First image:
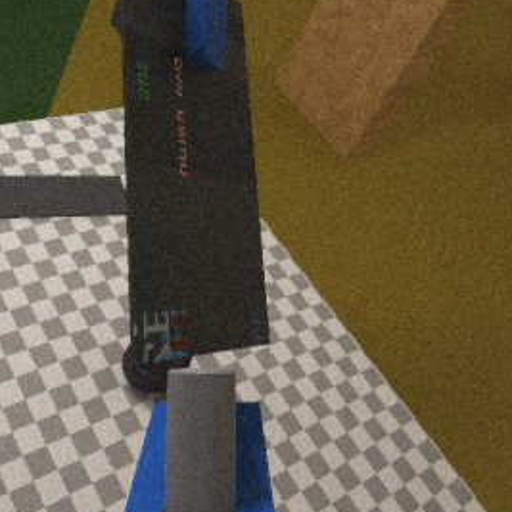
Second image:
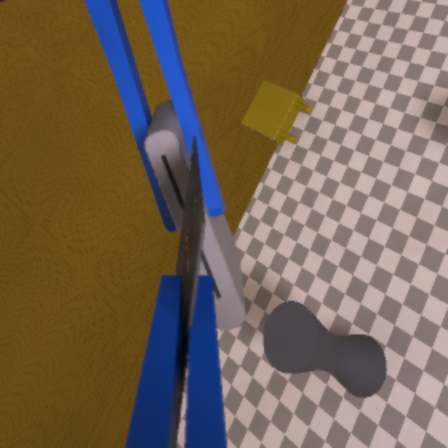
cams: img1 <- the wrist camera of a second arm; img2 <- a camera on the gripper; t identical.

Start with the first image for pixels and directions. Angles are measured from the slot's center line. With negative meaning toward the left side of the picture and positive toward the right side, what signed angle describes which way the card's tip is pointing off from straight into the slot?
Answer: +4°

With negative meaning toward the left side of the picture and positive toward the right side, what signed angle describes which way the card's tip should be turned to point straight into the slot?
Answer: -4°

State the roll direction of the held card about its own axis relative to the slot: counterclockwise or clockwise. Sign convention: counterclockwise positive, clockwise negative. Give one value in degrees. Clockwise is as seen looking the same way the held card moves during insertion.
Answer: -29

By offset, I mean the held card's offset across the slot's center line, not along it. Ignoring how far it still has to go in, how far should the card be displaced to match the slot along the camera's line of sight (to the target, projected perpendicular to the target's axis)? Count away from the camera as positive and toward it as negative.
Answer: +6.2 mm

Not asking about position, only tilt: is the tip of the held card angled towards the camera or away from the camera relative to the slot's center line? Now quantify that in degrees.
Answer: 4° away

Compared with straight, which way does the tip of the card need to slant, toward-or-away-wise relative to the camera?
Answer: Toward the camera

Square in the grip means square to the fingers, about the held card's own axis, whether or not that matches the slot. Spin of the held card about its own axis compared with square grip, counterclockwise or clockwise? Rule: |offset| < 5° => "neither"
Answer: Clockwise
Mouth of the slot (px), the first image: x=210, y=368
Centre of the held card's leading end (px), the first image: x=210, y=353
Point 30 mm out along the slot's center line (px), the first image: x=211, y=225
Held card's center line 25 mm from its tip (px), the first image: x=202, y=229
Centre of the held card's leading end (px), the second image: x=184, y=214
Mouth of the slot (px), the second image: x=191, y=226
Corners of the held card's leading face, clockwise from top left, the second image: x=192, y=139, x=195, y=140, x=175, y=289, x=173, y=288
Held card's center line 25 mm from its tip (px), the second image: x=184, y=241
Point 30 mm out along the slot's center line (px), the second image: x=188, y=270
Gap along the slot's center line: 2.9 mm
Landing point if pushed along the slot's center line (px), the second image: x=184, y=210
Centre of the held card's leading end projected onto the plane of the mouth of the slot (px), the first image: x=210, y=368

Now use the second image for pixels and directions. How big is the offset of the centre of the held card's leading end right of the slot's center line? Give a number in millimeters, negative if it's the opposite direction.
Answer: -2.7
